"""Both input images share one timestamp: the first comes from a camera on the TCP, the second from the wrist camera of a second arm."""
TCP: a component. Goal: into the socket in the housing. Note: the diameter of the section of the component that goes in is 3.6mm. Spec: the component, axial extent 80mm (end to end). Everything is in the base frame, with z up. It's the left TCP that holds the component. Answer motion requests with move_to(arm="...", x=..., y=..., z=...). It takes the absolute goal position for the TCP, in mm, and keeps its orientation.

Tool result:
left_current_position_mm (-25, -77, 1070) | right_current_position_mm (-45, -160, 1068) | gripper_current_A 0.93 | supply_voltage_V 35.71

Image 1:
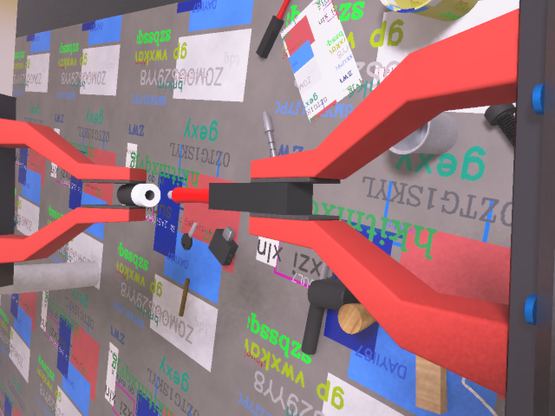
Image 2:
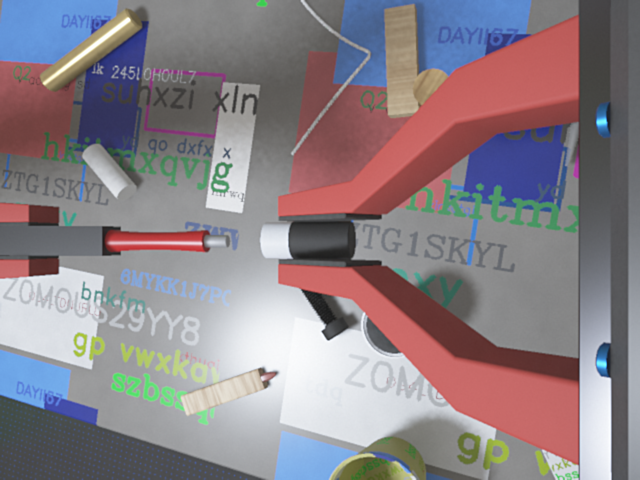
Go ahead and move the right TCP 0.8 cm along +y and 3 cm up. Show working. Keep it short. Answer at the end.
Now at (-45, -160, 1068)
Move by (0, 8, 30)
x: -45 + 0 = -45
y: -160 + 8 = -152
z: 1068 + 30 = 1098
Final answer: move_to(arm="right", x=-45, y=-152, z=1098)
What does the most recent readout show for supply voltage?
35.71 V
